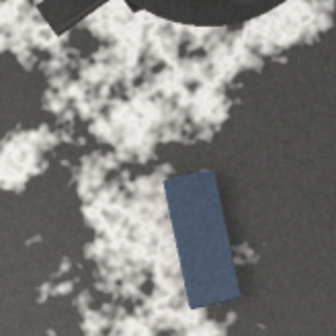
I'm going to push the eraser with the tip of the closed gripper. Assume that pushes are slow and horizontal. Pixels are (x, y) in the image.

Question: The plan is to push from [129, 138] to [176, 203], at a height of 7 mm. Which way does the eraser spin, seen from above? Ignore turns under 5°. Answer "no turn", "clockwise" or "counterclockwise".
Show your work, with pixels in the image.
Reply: In the image, it goes mostly down.
The center of mass is at [202, 239].
The push's line passes through the center of mass.
Pushing down, through the center of mass, slides it with almost no turn.
Answer: no turn
